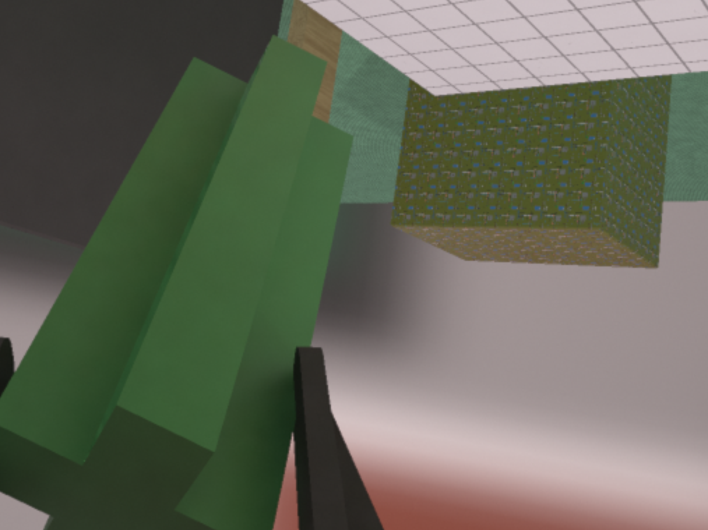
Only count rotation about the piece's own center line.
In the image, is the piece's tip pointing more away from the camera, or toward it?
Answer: away

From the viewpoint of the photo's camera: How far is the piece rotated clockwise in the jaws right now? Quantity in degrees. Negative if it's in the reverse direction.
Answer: +21.7

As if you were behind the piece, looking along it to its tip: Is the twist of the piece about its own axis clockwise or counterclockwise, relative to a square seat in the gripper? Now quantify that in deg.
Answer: clockwise, 21.7°
